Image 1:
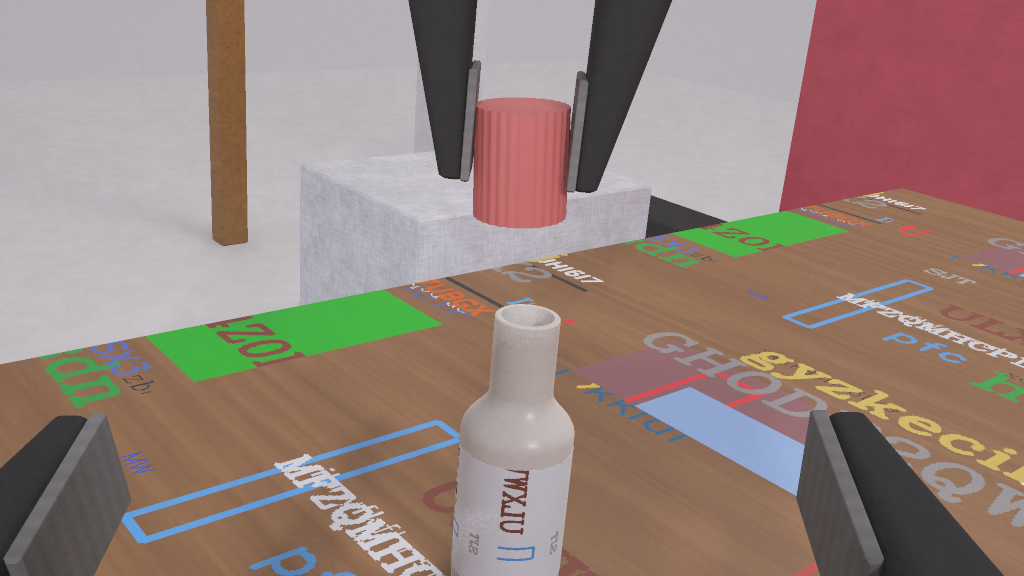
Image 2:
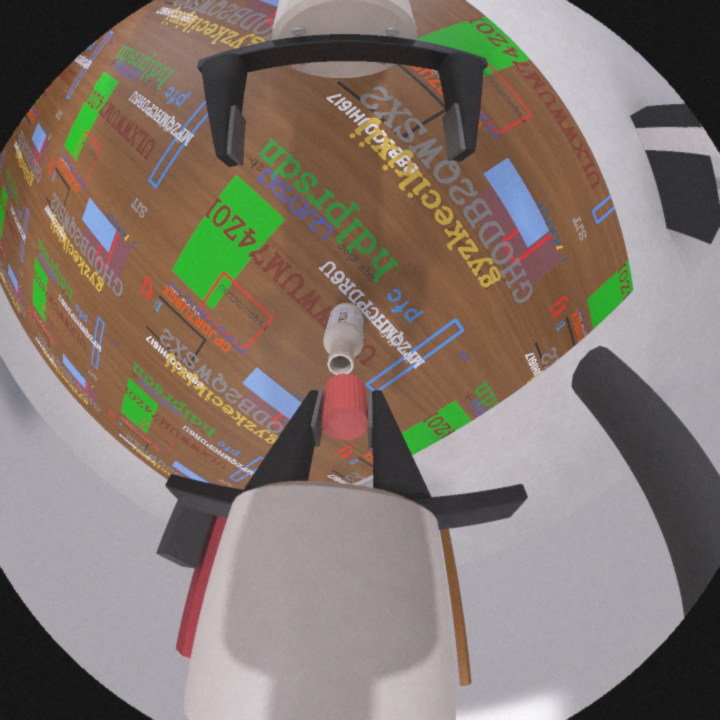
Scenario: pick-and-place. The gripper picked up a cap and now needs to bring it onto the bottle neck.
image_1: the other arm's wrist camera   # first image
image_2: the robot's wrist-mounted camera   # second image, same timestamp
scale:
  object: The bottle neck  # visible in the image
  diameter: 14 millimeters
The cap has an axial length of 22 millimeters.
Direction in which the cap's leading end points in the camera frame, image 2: [-0.05, -0.53, 0.85]
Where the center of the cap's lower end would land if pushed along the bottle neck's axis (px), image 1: (511,315)
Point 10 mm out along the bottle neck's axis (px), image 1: (532,271)
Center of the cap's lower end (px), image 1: (519,215)
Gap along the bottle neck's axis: 22 mm
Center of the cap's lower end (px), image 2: (344,390)
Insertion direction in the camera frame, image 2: [0.00, -0.52, 0.85]
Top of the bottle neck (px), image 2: (340,365)
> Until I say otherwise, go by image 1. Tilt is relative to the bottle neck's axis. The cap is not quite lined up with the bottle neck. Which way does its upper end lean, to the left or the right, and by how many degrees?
To the left, 3°
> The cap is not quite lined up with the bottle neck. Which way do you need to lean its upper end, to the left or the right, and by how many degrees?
To the right, 3°
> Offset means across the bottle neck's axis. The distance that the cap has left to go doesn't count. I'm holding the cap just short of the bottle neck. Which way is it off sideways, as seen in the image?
Left.
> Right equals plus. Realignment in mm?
4 mm
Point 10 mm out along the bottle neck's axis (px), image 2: (339,376)
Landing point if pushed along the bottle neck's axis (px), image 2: (347,364)
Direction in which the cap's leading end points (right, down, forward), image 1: [-0.02, 0.94, 0.35]
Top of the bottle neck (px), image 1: (528,315)
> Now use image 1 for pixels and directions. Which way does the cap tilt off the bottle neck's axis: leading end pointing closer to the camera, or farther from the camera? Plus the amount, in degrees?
0 degrees
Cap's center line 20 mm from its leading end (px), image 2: (345,421)
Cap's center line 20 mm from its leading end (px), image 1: (522,117)
